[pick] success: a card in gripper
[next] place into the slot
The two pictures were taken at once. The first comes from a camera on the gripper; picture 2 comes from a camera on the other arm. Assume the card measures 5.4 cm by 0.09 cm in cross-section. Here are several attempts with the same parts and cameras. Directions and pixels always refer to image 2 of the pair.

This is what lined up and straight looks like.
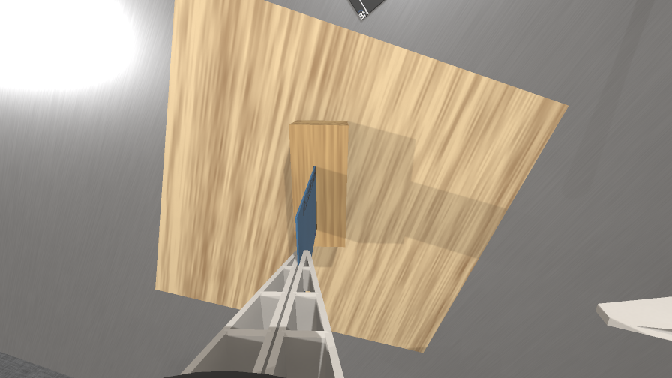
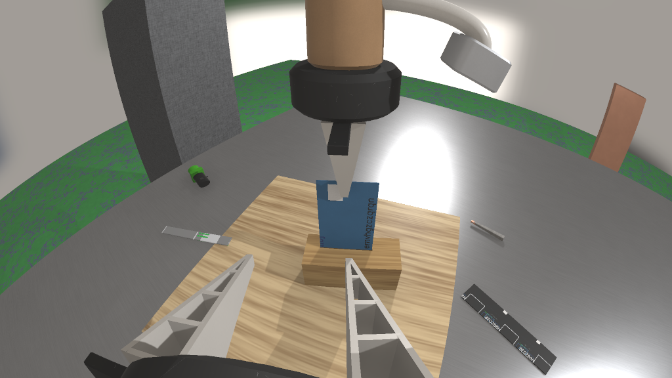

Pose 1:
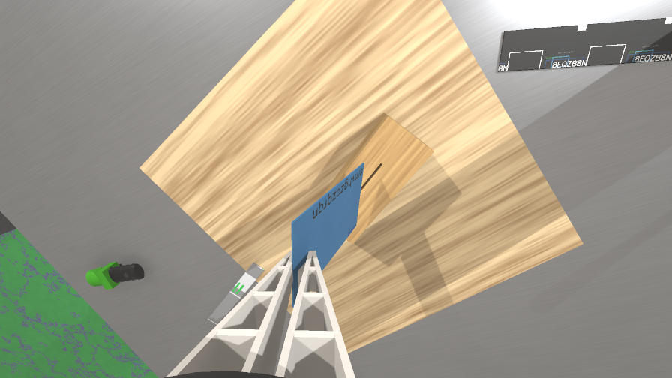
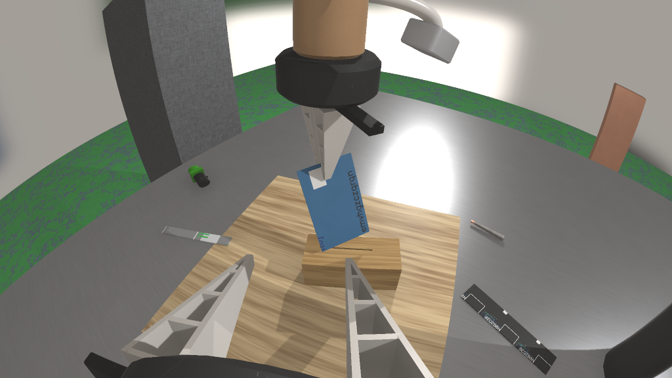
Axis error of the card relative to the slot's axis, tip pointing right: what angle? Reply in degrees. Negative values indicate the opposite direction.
14
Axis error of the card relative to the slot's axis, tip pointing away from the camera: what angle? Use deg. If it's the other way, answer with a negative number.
-16
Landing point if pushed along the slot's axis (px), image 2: (346, 248)
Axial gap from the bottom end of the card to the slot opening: 11.2 mm
